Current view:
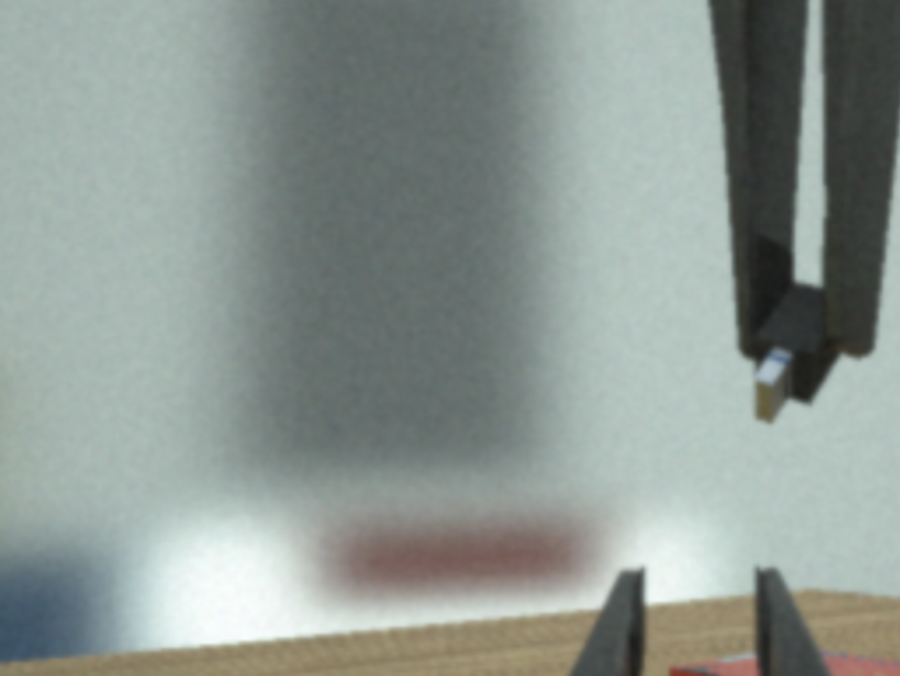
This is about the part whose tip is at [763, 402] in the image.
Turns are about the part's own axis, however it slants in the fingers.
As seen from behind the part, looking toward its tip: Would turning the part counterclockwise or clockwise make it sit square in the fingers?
clockwise

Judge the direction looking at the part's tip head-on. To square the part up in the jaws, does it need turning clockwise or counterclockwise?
counterclockwise
